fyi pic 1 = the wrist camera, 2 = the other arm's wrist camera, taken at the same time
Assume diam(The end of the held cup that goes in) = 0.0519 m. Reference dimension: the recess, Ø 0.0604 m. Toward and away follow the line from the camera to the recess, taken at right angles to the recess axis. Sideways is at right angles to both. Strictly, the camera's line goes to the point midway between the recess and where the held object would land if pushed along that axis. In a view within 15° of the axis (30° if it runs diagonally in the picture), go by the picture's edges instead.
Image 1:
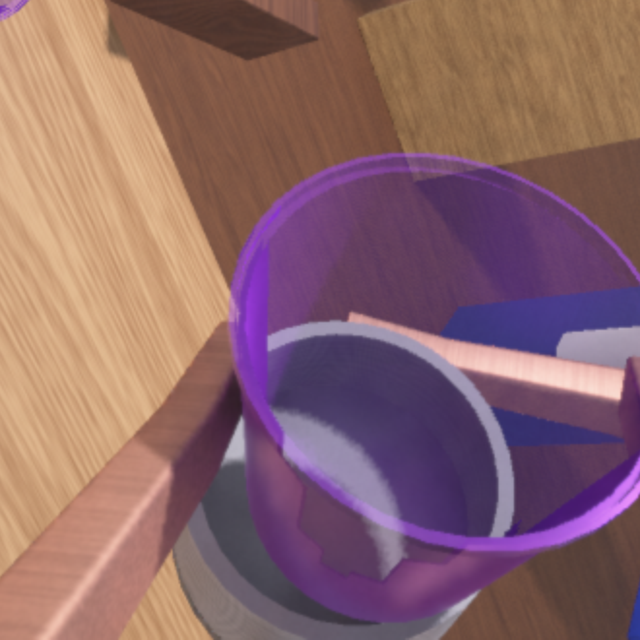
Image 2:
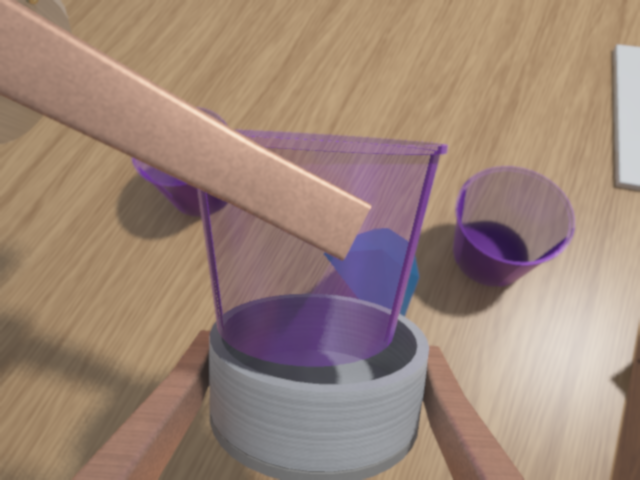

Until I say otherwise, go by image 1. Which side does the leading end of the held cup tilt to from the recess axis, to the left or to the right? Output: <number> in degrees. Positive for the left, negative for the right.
0
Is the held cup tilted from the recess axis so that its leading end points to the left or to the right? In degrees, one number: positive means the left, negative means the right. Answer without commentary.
0
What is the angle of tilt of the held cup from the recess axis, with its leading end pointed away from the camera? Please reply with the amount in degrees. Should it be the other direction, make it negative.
0
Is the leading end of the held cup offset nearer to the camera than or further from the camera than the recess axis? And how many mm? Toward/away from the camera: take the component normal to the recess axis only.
3 mm nearer
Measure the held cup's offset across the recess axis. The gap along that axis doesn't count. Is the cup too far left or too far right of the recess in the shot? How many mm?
Right, 7 mm
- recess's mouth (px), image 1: (353, 463)
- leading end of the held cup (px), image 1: (383, 478)
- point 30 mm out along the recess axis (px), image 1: (387, 386)
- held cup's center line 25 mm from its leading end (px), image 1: (415, 414)
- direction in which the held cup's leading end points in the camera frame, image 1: [-0.25, 0.67, 0.69]
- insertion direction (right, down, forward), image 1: [-0.25, 0.67, 0.69]
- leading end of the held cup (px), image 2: (306, 322)
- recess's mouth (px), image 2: (319, 332)
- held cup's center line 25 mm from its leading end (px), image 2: (310, 241)
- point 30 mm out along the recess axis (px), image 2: (325, 239)
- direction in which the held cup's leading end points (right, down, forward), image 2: [-0.06, 0.97, 0.24]
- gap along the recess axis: 6 mm
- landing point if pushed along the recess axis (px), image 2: (305, 339)
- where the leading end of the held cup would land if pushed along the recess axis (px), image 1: (377, 490)
